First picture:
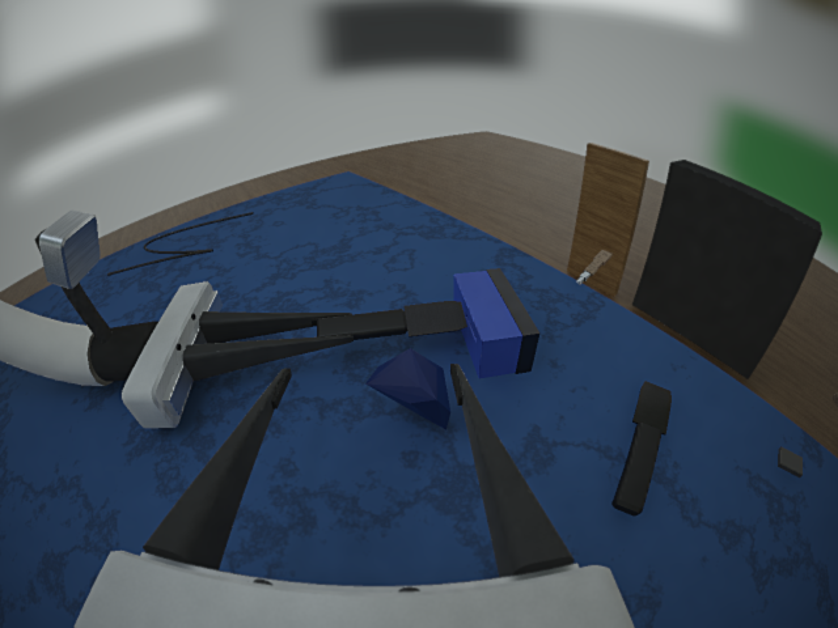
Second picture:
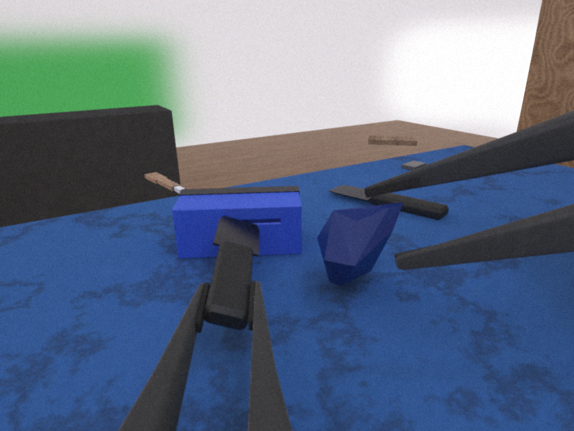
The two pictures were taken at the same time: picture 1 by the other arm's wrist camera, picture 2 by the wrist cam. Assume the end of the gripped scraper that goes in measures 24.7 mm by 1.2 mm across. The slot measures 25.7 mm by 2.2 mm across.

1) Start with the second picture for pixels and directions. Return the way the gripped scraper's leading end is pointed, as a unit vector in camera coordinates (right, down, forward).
[-0.05, -0.38, 0.92]
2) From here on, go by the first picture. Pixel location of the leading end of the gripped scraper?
[464, 314]
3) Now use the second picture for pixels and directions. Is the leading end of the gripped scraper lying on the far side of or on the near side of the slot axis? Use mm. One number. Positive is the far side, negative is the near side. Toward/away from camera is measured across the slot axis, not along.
-1
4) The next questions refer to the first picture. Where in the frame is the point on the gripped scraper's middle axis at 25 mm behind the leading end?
[428, 318]
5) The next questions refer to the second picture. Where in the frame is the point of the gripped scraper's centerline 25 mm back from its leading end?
[237, 237]
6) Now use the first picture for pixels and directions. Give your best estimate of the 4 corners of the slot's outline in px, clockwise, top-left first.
[466, 313], [475, 337], [475, 340], [465, 316]
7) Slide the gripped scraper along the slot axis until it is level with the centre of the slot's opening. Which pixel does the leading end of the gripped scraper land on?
[466, 313]
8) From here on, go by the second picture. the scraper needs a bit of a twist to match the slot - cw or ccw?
ccw
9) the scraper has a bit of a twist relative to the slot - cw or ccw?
cw
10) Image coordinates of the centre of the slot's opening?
[259, 221]
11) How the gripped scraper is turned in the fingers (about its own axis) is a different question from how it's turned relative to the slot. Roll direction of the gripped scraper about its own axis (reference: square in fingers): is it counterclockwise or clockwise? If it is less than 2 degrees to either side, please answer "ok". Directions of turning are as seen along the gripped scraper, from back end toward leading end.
Clockwise
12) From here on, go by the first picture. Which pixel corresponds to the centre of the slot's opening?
[470, 326]
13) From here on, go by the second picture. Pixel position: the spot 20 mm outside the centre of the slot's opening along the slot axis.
[258, 235]
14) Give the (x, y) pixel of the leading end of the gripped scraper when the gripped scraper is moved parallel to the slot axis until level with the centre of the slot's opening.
[240, 219]
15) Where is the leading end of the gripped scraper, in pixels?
[240, 220]
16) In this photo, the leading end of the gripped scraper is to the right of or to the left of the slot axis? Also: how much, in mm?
12 mm left
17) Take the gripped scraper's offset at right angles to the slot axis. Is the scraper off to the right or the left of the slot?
It's off to the left.
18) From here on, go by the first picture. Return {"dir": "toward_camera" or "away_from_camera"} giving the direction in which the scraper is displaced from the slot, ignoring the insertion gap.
{"dir": "away_from_camera"}
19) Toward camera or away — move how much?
8 mm toward the camera.
